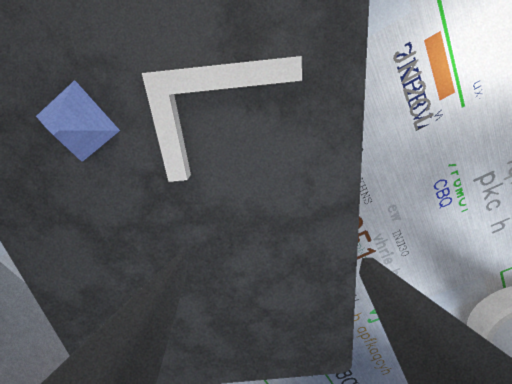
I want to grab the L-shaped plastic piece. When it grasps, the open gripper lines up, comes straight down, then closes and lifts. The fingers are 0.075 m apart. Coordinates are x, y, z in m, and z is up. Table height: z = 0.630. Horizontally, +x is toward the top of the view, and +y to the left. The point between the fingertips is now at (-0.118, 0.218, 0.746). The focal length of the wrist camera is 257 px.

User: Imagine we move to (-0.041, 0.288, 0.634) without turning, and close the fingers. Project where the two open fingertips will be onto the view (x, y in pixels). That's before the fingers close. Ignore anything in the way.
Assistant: (112, 73) and (219, 75)

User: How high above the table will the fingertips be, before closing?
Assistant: 0.004 m

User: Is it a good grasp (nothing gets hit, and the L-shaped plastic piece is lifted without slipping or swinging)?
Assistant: No.

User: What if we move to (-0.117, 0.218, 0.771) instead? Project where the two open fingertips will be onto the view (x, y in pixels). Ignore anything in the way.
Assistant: (168, 311) and (389, 311)

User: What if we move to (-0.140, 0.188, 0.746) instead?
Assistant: (256, 303) and (416, 303)

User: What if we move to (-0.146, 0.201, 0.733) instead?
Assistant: (231, 291) and (374, 291)

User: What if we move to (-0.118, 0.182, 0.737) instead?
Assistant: (268, 251) and (428, 252)
